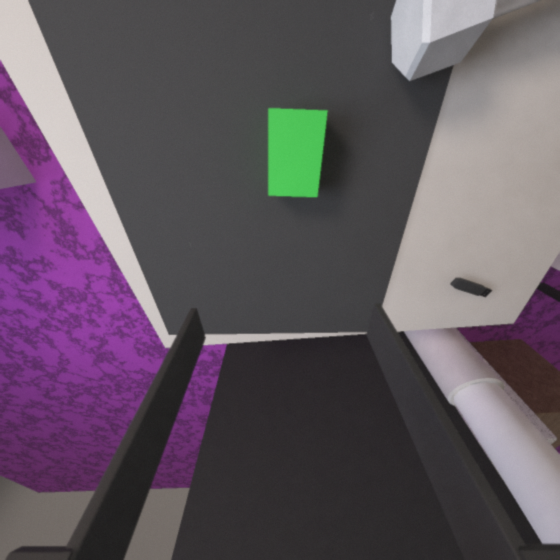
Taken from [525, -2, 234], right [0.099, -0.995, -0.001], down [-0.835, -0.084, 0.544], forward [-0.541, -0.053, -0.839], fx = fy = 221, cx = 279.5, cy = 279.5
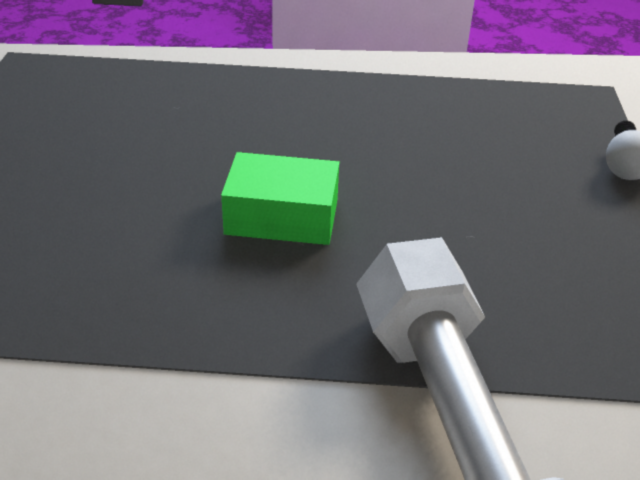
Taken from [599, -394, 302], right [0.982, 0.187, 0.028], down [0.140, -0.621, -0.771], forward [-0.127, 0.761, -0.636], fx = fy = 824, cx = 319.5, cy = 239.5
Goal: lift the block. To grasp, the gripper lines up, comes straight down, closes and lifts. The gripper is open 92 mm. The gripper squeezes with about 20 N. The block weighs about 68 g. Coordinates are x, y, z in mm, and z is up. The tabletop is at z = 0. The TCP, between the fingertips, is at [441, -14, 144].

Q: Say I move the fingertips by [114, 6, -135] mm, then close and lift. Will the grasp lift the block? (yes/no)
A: no

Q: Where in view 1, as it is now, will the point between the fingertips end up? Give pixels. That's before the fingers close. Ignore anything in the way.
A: [290, 92]

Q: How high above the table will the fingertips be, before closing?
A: 10 mm
